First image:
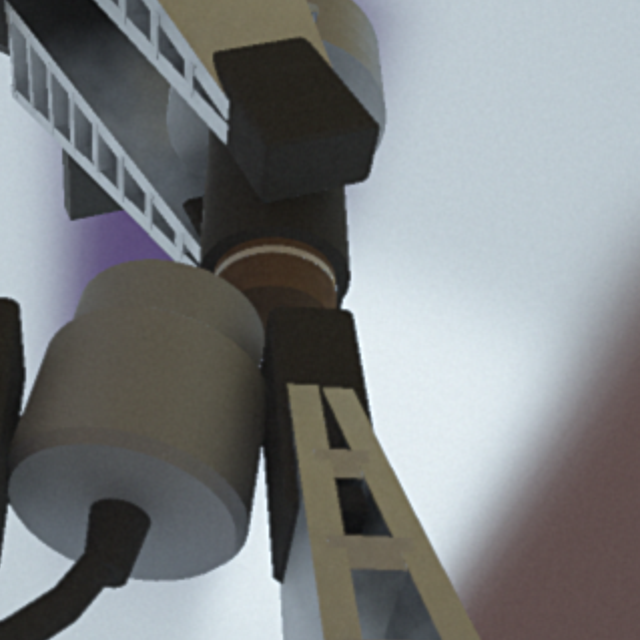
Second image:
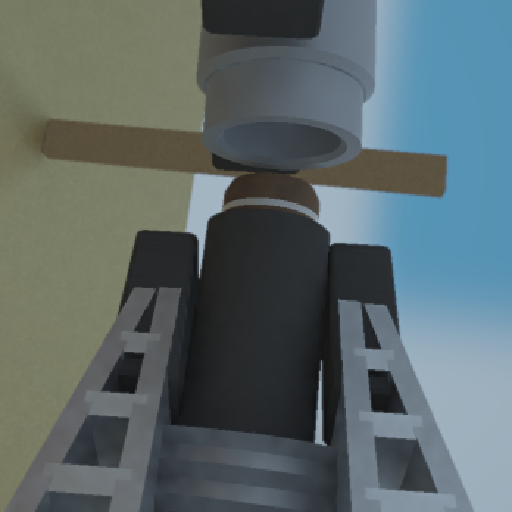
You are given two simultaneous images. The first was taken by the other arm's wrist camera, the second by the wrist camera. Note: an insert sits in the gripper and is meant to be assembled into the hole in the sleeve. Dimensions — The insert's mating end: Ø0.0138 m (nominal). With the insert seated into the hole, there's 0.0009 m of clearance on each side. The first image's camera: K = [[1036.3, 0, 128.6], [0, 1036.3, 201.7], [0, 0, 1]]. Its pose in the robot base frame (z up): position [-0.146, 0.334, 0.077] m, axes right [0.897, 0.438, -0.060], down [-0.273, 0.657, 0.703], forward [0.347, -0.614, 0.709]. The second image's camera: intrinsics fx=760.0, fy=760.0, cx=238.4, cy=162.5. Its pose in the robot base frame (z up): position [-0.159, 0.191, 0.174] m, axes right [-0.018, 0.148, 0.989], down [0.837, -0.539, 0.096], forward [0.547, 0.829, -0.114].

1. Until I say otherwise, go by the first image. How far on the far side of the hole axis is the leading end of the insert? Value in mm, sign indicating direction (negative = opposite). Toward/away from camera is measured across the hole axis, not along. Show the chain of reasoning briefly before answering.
The first image: tip at (273, 322), hole at (169, 328)
The second image: tip at (272, 190), hole at (281, 145)
Let g be the gap along the axis, d the offset away from the first image's camera, and s the offset to the right in the first image
s ≈ 11.0 mm
In the first image it looks 3.6 mm out along the axis: 0.75 g - 0.66 d + 0.04 s = 3.6
In the second image it looks -0.8 mm across the axis (right is positive): 1.0 d + 0.05 s = -0.8
Solving: g = 3.0 mm, d = -1.4 mm
Answer: -1.4
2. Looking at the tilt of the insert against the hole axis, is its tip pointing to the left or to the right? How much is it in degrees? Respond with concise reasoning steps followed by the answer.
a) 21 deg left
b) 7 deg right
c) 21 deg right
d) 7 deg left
Tip at (273, 322)
10 mm back along its center line: (273, 256)
If it were straight, that would be at (283, 260)
The difference has a component of 10.4 px to the left
At about 8.64 px/mm, that's 10.4 / 8.64 = 1.2 mm
Its tail end leans asin(1.2 / 10) = 7° that way, so its tip points to the right
Answer: b
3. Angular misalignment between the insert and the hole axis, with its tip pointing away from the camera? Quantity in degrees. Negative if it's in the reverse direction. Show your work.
Tip at (273, 322)
10 mm back along its center line: (273, 256)
If it were straight, that would be at (283, 260)
The difference has a component of 2.4 px nearer to the camera
At about 6.19 px/mm, that's 2.4 / 6.19 = 0.4 mm
Its tail end leans asin(0.4 / 10) = 2° that way, so its tip points further from the camera
Answer: 2
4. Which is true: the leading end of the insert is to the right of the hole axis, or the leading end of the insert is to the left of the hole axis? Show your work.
Tip at (273, 322), hole at (169, 328)
Gap along the axis ≈ 2.9 mm
Pushed straight in, it lands at (270, 342)
Its miss has a component of 101.4 px to the right
Scale that way ≈ 9.23 px/mm
Offset = 101.4 / 9.23 = 11.0 mm
Answer: right
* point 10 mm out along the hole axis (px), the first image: (185, 265)
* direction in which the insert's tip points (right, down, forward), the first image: [-0.10, 0.69, -0.72]
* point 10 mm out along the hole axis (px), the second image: (276, 220)
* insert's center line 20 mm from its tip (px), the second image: (257, 328)
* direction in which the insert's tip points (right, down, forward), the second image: [0.12, -0.90, 0.41]
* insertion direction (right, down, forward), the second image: [0.07, -0.95, 0.31]
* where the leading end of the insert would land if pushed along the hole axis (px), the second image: (274, 170)
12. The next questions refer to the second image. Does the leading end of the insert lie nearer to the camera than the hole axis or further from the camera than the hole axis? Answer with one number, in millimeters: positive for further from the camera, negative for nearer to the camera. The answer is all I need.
11.0
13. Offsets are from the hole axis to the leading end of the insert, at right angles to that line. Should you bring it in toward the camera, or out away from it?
In toward the camera
